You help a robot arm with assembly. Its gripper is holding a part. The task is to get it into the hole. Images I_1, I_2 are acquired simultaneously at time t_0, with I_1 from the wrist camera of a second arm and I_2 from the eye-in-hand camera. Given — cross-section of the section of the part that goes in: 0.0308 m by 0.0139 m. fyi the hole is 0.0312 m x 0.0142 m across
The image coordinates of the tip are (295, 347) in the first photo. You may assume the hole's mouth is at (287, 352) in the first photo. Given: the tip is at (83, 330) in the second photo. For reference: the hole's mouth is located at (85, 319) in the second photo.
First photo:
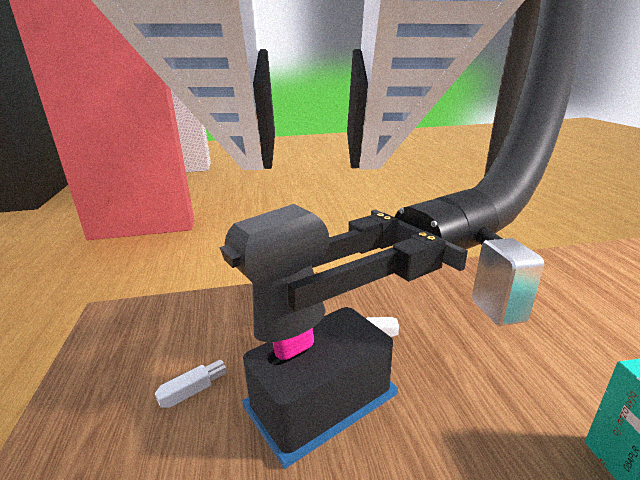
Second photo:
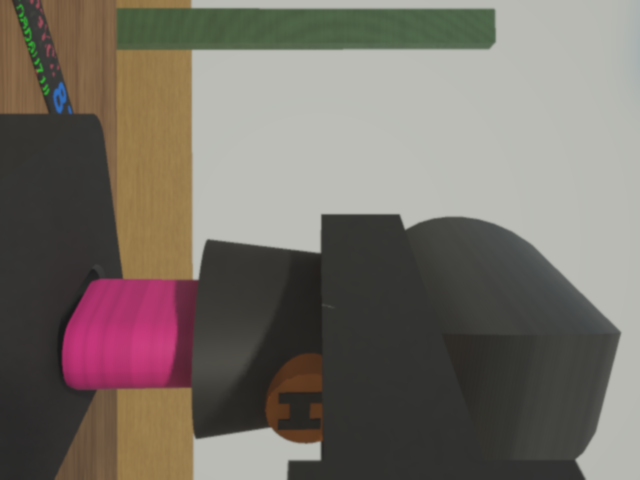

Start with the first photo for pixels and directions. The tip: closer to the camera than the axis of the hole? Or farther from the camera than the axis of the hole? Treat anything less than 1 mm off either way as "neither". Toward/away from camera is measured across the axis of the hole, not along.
farther

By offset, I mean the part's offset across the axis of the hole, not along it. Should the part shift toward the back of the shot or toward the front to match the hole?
Toward the front

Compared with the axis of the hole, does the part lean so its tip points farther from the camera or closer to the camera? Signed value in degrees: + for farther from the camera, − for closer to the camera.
-0.6

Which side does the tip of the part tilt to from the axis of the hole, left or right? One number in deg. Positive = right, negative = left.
4.3

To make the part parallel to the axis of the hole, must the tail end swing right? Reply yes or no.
yes
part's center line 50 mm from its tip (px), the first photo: (285, 290)
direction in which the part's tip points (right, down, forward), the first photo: [0.10, 0.89, 0.44]
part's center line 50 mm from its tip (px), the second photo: (324, 329)
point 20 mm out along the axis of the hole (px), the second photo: (179, 318)
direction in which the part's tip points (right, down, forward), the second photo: [-1.00, -0.01, -0.10]
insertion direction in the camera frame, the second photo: [-1.00, 0.01, -0.03]
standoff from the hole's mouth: 1.3 mm
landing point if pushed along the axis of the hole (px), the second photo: (76, 330)
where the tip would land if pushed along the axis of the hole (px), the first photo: (295, 349)

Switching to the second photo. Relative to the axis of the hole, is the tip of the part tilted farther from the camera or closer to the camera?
closer

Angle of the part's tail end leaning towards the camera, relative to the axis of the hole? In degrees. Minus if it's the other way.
-4.3
